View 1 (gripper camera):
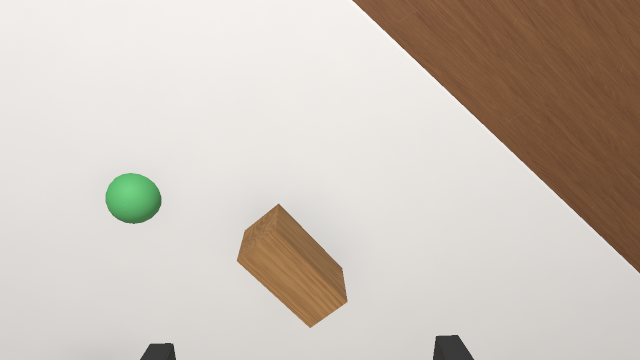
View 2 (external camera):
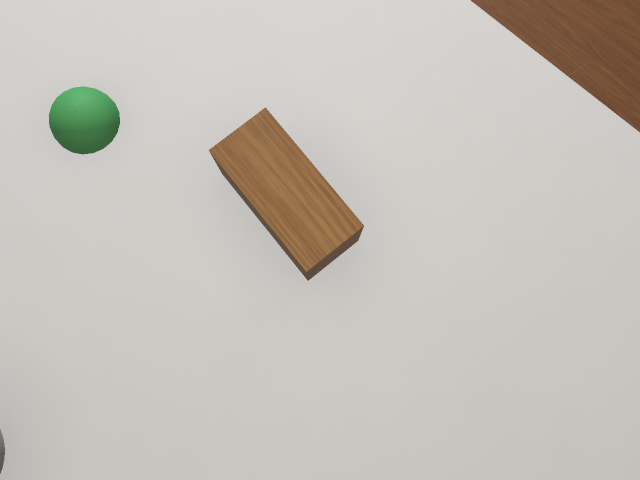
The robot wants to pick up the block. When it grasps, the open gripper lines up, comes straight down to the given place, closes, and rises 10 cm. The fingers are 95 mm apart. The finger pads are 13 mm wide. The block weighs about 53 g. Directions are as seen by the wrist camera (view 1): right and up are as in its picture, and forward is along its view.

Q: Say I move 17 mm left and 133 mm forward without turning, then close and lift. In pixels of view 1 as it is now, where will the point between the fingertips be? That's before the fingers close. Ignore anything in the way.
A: (287, 272)

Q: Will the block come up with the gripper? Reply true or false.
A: true
